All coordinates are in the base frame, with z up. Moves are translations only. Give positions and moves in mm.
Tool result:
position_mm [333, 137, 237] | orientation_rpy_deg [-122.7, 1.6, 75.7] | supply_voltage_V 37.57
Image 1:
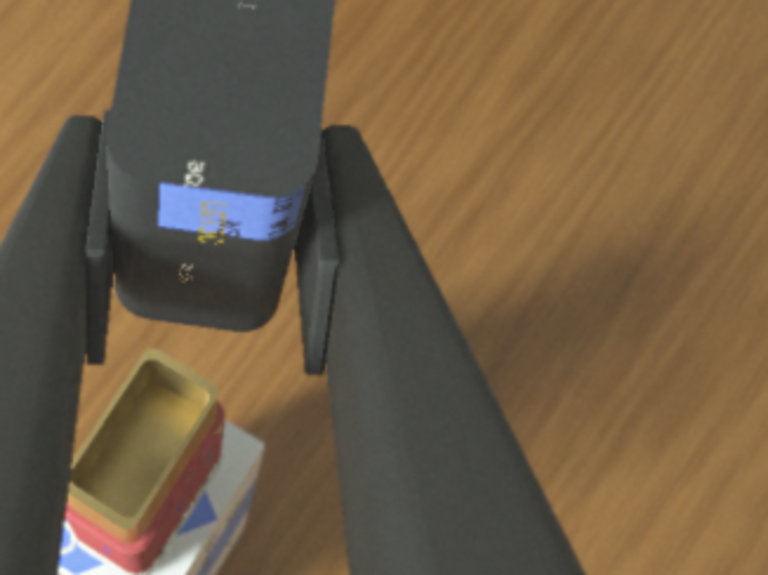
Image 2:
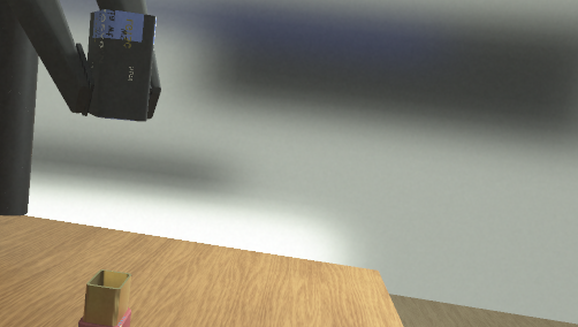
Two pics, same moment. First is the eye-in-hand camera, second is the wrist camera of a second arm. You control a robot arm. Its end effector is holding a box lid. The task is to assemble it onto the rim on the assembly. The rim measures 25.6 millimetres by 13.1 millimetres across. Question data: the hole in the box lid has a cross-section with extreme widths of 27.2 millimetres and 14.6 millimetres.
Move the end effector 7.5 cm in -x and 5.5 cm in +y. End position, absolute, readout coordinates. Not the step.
[258, 192, 237]
